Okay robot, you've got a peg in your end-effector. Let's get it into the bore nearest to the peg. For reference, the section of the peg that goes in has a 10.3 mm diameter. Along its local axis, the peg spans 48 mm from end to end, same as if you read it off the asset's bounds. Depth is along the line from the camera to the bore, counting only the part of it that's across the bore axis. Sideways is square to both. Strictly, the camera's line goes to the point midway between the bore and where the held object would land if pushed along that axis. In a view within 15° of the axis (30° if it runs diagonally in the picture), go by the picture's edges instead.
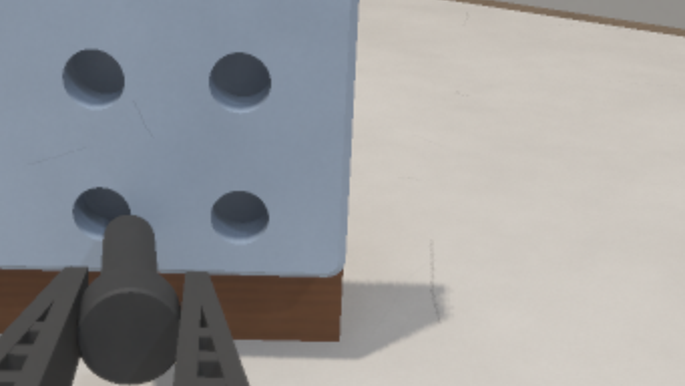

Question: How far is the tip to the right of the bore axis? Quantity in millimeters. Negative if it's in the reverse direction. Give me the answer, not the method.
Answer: 6.9

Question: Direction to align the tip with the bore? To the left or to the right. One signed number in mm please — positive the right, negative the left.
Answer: -6.9

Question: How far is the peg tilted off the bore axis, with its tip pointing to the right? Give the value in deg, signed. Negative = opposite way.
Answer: -6

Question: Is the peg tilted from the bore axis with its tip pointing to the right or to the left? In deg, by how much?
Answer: 6° left

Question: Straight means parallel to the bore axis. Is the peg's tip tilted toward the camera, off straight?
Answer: No.

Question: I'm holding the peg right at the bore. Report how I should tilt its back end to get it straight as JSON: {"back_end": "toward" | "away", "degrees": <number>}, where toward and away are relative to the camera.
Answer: {"back_end": "away", "degrees": 9}
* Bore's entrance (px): (101, 214)
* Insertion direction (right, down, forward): [0.02, -0.41, 0.91]
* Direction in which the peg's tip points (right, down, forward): [-0.15, -0.32, 0.94]
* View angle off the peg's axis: 19°
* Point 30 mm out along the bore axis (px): (70, 282)
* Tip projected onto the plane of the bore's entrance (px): (132, 231)
